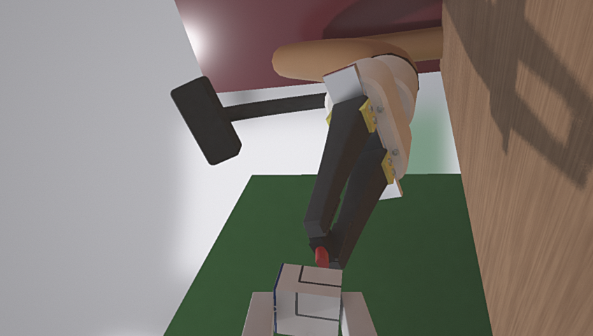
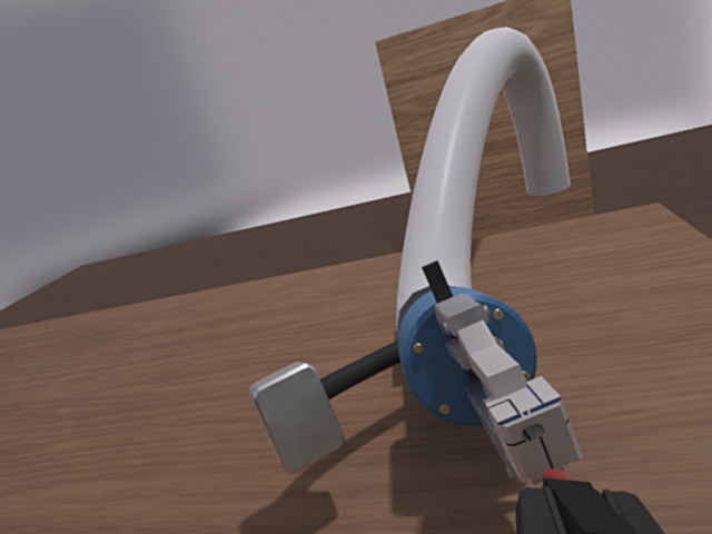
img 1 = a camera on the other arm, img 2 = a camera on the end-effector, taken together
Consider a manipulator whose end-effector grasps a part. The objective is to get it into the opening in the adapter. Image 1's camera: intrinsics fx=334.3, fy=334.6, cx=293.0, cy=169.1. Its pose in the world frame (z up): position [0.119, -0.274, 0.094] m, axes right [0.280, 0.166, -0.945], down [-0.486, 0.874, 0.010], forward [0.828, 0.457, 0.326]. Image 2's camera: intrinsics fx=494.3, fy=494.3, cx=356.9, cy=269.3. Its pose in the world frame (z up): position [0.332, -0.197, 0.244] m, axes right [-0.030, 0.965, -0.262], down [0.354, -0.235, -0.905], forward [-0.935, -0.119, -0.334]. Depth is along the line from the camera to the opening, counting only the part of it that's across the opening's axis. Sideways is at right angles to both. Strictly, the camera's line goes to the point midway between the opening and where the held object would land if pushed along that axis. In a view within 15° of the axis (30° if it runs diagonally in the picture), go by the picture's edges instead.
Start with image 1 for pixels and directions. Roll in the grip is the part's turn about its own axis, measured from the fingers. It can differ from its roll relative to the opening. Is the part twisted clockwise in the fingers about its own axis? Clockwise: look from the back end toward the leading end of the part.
yes
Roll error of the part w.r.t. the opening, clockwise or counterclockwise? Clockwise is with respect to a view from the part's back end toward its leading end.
clockwise
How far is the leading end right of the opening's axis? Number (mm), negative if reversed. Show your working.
Leading end at [322, 264], opening at [299, 280]
Gap along the axis ≈ 10.3 mm
Pushed straight in, it lands at [319, 280]
Its miss has a component of 20.3 px right
Scale that way ≈ 2.55 px/mm
Offset = 20.3 / 2.55 = 8.0 mm
Answer: 8.0
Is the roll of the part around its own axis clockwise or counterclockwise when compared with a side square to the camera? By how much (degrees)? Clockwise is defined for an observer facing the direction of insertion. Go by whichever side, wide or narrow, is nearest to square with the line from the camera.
clockwise, 26°
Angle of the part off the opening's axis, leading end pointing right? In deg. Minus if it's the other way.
7
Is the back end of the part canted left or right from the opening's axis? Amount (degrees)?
left, 7°
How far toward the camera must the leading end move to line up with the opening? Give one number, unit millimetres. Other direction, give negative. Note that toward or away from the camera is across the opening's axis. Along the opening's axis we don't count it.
-1.9
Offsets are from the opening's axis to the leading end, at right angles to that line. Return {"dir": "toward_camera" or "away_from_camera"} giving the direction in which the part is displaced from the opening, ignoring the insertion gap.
{"dir": "toward_camera"}
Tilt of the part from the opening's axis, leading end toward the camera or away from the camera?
toward
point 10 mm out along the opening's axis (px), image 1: [303, 263]
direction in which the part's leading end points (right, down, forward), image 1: [-0.06, 0.37, -0.93]
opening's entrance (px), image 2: [533, 432]
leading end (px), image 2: [553, 475]
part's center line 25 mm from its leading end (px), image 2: [596, 530]
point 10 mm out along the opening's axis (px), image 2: [546, 451]
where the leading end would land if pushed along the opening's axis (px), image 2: [539, 455]
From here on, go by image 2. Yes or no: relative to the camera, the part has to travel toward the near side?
Yes
